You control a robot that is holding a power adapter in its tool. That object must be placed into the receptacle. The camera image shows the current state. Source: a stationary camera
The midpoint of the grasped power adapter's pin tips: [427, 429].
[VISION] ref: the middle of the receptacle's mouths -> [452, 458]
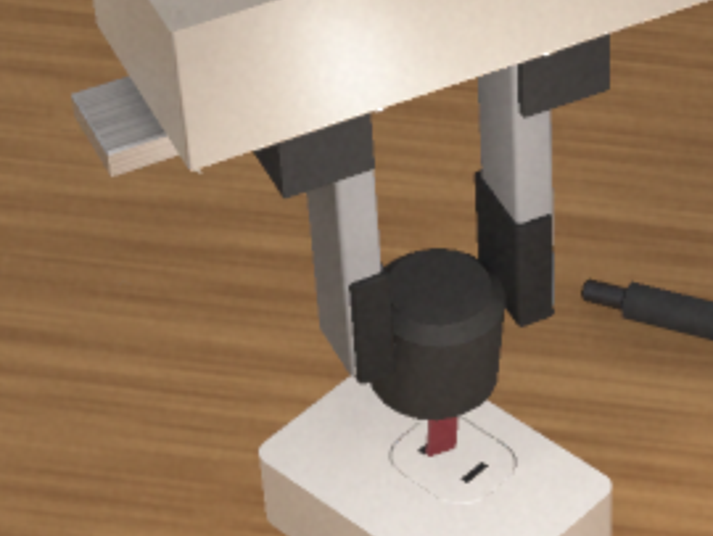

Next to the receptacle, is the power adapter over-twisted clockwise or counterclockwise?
clockwise
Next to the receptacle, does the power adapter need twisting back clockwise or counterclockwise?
counterclockwise
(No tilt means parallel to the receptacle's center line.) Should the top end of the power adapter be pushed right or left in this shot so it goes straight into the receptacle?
Left.
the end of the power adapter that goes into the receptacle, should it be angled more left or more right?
right
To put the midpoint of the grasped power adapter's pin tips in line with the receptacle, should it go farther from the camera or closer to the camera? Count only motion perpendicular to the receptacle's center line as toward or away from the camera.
farther
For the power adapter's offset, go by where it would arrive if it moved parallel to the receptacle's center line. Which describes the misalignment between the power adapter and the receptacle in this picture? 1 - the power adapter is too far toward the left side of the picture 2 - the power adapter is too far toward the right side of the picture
1
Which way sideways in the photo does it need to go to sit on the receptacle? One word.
right
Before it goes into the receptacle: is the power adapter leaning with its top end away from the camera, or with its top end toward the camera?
toward
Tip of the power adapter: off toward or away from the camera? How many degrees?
Away, 5°
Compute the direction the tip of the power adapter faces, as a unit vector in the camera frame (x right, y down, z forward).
[-0.09, 0.67, 0.73]
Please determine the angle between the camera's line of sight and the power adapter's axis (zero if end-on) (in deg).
39 degrees
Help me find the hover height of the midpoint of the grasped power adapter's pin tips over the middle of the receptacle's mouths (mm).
11.2 mm
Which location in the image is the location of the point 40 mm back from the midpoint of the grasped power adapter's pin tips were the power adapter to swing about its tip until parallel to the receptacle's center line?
[419, 293]
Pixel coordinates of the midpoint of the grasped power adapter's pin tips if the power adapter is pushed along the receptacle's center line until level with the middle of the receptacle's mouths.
[430, 466]
